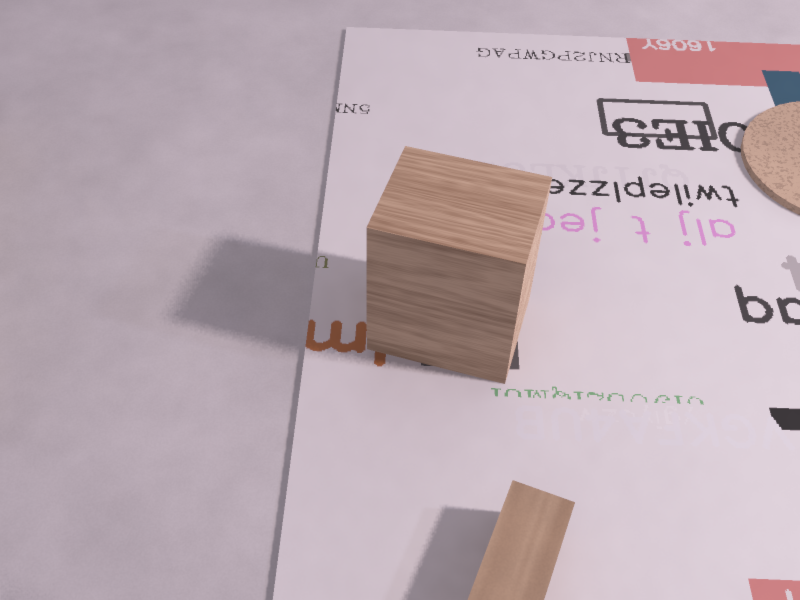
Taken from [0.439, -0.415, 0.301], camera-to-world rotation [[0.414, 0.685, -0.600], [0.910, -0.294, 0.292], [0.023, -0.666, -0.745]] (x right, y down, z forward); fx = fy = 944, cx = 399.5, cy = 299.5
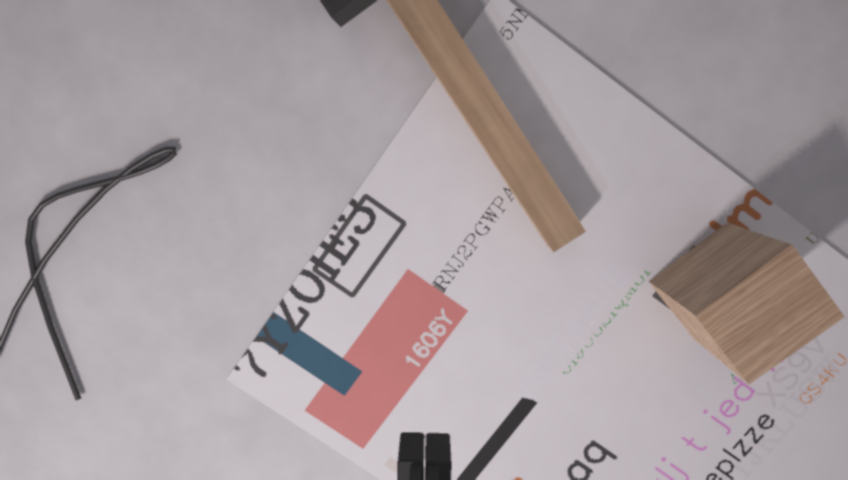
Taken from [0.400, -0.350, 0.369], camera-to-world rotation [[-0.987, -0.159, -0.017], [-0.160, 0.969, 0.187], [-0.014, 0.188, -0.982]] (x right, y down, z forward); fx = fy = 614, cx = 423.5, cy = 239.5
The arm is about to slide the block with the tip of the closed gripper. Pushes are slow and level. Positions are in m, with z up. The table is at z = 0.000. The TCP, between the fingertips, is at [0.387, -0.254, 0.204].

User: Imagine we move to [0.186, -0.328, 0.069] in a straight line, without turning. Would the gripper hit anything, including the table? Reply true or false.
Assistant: false
